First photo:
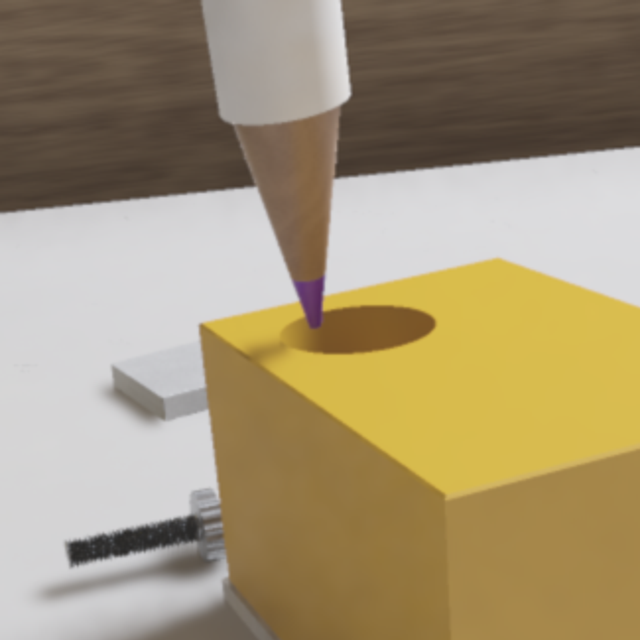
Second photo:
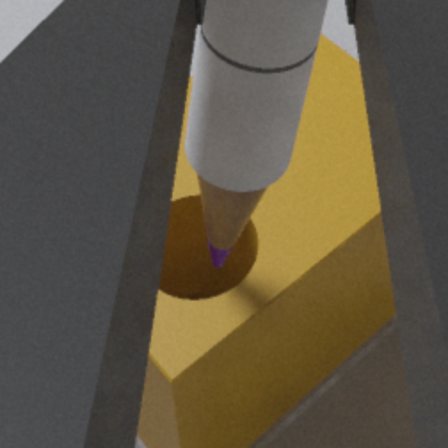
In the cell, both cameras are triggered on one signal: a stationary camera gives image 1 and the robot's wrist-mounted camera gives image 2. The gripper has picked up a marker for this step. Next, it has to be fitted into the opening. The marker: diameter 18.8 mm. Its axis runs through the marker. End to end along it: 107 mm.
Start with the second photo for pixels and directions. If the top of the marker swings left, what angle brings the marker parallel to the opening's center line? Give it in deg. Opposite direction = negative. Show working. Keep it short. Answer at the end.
Bottom at (217, 263)
50 mm back along its center line: (248, 90)
If it were straight, that would be at (206, 88)
The difference has a component of 42.3 px right
At about 6.05 px/mm, that's 42.3 / 6.05 = 7.0 mm
Its top leans asin(7.0 / 50) = 8° that way, so its bottom points left
Final answer: 8

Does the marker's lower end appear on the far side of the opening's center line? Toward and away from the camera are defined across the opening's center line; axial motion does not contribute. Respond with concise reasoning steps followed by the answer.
The second photo: bottom at (217, 263), opening at (197, 244)
The first photo: bottom at (315, 326), opening at (357, 328)
Let g be the gap along the axis, d the offset away from the second photo's camera, and s the offset to the right in the second photo
s ≈ 3.6 mm
In the second photo it looks -3.9 mm out along the axis: 0.57 g + 0.82 d - 0.01 s = -3.9
In the first photo it looks 0.9 mm out along the axis: 0.95 g - 0.05 d - 0.3 s = 0.9
Solving: g = 1.8 mm, d = -5.9 mm
Final answer: No

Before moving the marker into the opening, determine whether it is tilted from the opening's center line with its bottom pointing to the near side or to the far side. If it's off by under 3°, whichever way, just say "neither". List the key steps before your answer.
If it were straight, the marker would be seen about 34° from end-on
It's seen about 33° from end-on
Its top leans 34 - 33 = 1° to the near side, so its bottom points to the far side
Final answer: neither

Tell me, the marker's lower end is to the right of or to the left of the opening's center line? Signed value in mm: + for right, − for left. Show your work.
Bottom at (217, 263), opening at (197, 244)
Gap along the axis ≈ 1.8 mm
Pushed straight in, it lands at (217, 268)
Its miss has a component of 18.1 px right
Scale that way ≈ 5.0 px/mm
Offset = 18.1 / 5.0 = 3.6 mm
Final answer: 3.6
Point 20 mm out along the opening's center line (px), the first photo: (348, 203)
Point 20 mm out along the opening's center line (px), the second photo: (192, 182)
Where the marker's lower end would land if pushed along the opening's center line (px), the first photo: (316, 337)

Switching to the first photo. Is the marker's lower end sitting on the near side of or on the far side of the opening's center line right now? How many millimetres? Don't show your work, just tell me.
Near side, 2.4 mm

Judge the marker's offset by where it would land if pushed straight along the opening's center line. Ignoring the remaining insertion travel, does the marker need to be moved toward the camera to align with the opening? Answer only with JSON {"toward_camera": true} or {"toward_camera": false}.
{"toward_camera": false}
